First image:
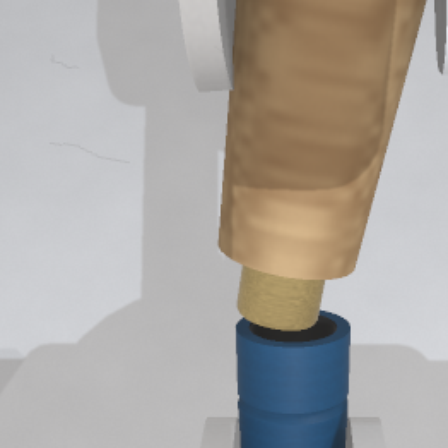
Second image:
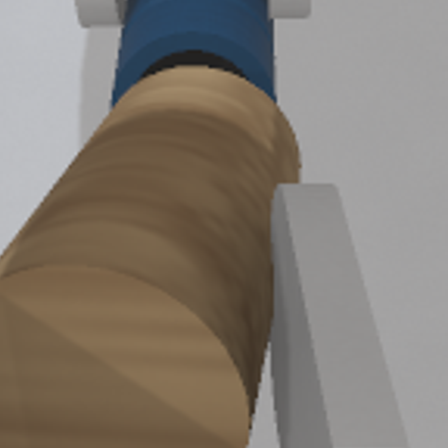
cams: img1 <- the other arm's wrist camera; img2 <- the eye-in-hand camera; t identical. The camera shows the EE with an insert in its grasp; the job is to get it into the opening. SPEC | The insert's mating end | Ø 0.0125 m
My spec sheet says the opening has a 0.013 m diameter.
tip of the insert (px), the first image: (276, 314)
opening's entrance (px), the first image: (293, 326)
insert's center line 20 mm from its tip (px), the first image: (299, 181)
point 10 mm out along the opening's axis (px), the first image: (293, 261)
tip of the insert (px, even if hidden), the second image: (217, 123)
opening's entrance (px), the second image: (193, 109)
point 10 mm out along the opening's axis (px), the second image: (191, 151)
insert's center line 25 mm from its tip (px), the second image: (168, 232)
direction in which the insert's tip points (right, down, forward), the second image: [0.21, -0.50, 0.84]
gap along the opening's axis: 1.5 mm
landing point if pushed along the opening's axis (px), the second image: (217, 117)
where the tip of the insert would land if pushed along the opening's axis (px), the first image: (276, 324)
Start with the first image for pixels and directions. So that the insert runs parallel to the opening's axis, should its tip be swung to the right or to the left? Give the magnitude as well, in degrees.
right, 10°
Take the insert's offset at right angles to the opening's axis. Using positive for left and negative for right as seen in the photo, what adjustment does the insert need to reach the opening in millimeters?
-2.5 mm
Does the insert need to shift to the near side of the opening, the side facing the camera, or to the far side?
near
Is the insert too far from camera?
Yes
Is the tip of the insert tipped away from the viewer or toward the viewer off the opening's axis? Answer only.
away
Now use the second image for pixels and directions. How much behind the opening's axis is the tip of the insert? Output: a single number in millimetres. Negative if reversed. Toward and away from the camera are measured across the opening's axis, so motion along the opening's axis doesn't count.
0.9
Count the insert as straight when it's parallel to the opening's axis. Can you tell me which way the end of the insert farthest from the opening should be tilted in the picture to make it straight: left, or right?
Right
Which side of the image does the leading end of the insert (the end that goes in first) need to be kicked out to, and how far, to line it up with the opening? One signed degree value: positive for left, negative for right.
10°
